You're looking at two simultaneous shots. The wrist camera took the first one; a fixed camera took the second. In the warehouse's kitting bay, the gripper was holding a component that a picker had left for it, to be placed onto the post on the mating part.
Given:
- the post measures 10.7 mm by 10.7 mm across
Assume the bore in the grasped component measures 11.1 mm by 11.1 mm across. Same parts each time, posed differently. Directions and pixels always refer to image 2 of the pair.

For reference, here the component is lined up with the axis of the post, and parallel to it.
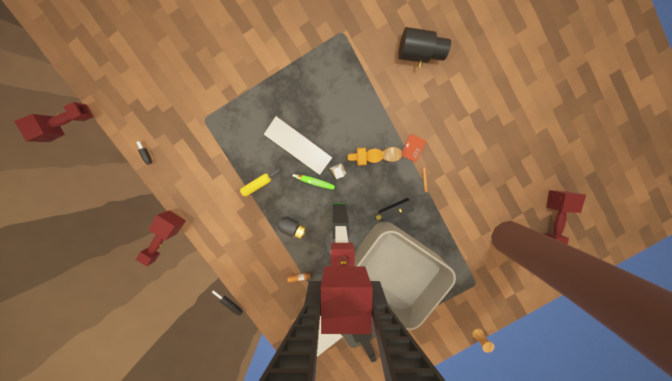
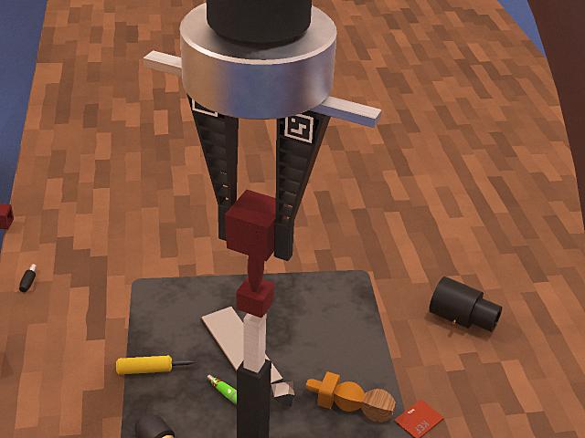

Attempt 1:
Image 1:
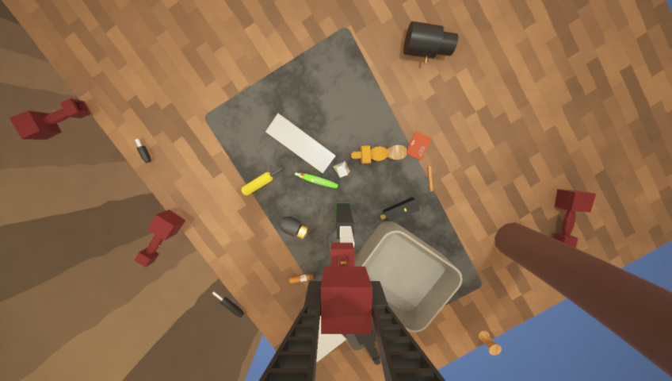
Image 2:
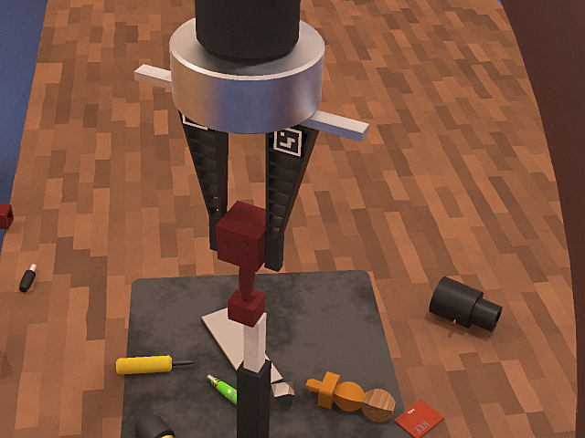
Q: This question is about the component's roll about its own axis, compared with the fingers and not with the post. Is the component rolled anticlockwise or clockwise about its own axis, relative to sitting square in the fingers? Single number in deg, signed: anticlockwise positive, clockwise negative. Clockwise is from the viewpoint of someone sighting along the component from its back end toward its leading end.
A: 0
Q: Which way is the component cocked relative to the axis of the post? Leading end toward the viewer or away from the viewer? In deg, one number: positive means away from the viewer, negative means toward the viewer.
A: 0
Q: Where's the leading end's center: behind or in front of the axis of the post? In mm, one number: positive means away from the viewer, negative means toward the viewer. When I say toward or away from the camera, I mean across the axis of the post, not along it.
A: -0.5
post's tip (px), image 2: (255, 315)
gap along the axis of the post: 1.7 mm

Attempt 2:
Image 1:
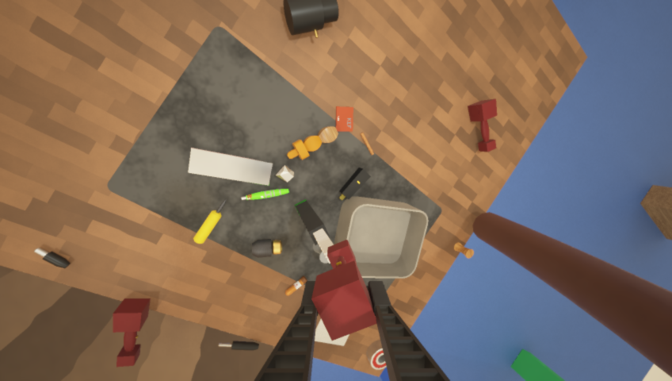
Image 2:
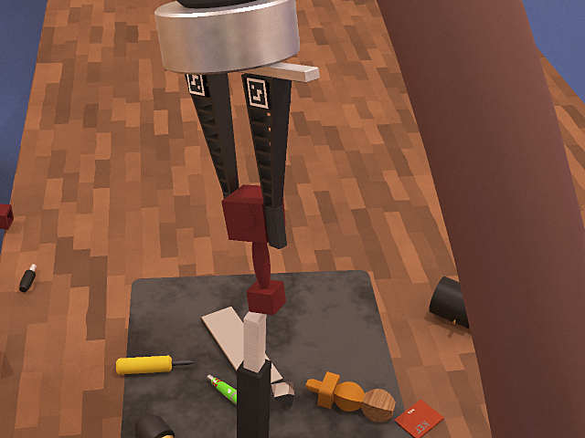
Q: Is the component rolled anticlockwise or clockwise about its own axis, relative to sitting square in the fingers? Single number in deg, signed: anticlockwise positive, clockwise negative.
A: 23
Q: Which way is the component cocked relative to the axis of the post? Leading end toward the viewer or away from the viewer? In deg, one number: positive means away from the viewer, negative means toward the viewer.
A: -16
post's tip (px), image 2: (255, 315)
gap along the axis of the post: 8.2 mm
